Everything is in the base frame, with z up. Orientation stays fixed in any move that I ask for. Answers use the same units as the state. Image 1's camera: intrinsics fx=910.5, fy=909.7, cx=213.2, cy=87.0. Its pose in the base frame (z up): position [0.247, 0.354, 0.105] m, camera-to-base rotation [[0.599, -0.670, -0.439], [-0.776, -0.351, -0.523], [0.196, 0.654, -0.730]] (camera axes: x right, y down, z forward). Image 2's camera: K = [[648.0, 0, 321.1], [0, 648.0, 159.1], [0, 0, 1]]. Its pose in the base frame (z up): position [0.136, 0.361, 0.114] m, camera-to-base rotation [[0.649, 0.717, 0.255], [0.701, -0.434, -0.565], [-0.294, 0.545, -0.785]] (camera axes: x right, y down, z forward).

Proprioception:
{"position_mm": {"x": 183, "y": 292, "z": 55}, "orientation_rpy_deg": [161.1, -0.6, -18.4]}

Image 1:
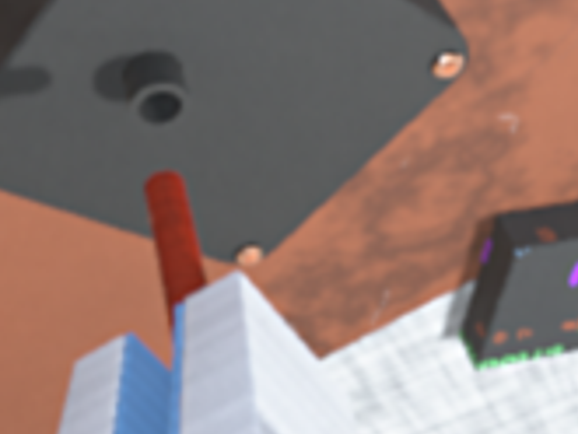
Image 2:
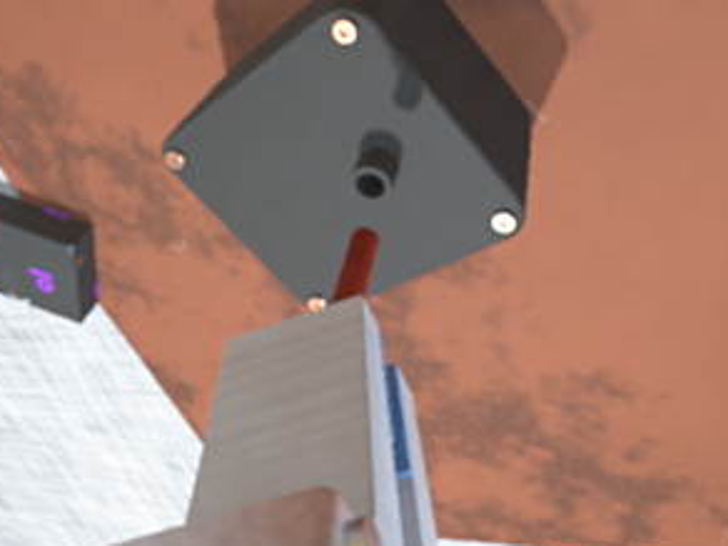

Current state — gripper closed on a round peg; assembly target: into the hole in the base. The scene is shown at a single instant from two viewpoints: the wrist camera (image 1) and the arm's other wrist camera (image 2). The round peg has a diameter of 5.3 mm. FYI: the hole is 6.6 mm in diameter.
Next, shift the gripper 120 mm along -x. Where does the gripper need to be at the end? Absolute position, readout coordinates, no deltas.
{"x": 63, "y": 292, "z": 55}
